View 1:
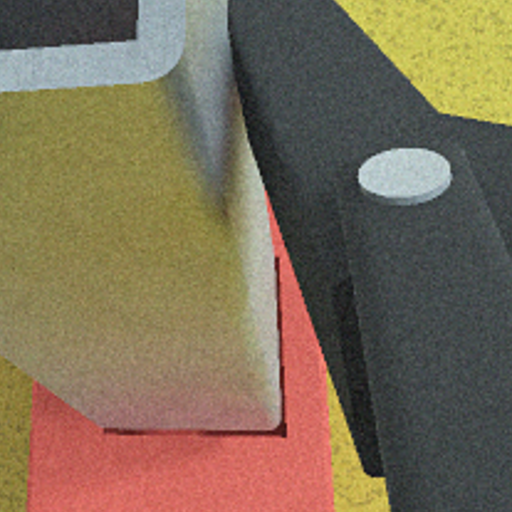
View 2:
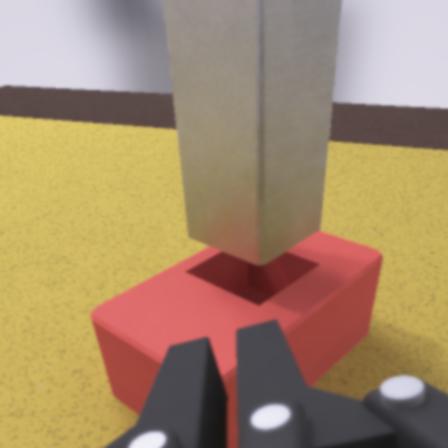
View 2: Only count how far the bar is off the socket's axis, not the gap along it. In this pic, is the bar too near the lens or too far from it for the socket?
Too far
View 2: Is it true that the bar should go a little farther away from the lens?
No
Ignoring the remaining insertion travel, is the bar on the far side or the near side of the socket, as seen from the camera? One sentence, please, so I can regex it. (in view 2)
It is on the far side.
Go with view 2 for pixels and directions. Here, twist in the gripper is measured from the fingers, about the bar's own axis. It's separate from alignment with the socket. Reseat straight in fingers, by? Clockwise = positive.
-12°
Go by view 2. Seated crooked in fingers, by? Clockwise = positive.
+12°
